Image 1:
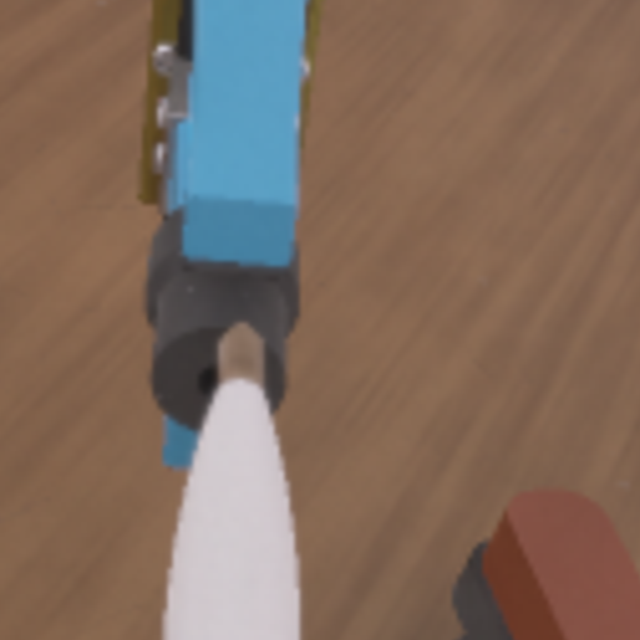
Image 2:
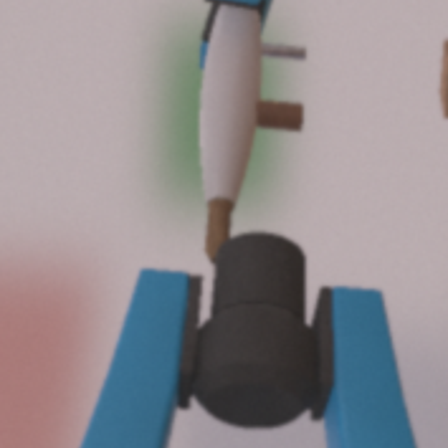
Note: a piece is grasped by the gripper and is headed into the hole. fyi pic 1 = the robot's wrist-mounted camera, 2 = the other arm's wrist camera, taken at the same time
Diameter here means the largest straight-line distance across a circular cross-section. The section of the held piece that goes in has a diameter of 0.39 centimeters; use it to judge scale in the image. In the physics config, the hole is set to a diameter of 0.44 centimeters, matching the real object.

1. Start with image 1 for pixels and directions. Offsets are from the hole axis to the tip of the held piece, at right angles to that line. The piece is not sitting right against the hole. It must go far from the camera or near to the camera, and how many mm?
Far from the camera, by 6.7 mm.

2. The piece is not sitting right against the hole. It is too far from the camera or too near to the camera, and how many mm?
Too near to the camera, by 6.7 mm.
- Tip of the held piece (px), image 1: (242, 330)
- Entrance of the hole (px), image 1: (218, 382)
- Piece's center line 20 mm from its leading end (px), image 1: (237, 462)
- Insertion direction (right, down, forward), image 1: [0.04, -0.61, 0.79]
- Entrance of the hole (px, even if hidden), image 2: (260, 259)
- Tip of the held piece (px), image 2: (215, 261)
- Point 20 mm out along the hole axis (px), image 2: (265, 162)
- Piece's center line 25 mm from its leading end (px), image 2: (226, 143)
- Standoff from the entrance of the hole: 0.2 mm
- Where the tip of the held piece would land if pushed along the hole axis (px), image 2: (215, 262)
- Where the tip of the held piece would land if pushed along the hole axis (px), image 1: (242, 329)

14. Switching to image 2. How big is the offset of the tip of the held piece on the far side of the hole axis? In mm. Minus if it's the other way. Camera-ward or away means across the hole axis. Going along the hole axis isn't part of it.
1.5

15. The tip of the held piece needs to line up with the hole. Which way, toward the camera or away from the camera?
Toward
